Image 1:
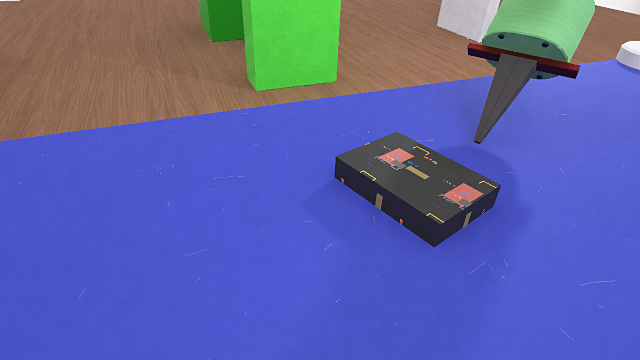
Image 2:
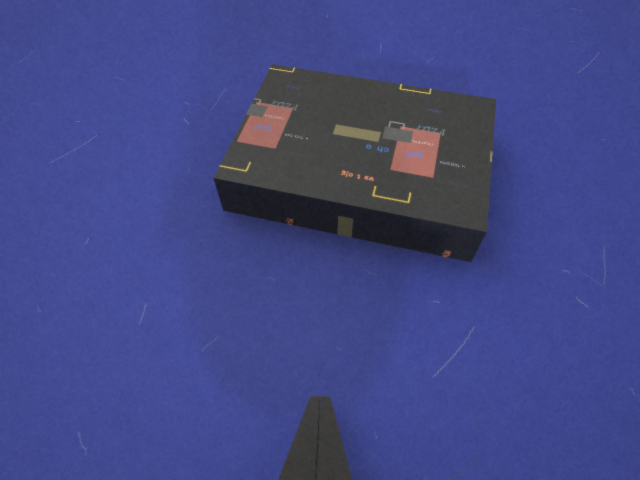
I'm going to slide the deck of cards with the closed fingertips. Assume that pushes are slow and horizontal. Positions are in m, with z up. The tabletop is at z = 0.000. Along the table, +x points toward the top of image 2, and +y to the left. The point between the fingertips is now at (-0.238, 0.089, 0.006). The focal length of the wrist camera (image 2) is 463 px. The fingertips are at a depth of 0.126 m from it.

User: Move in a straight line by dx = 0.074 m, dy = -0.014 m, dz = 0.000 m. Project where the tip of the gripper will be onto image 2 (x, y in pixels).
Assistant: (359, 190)

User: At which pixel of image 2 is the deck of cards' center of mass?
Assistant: (362, 153)

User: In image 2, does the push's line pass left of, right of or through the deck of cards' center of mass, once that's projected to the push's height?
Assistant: Through it

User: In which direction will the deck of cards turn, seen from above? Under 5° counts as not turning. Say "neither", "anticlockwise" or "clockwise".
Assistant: neither

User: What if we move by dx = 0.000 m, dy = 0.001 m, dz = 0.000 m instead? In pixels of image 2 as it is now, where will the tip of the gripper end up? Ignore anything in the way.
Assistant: (317, 401)
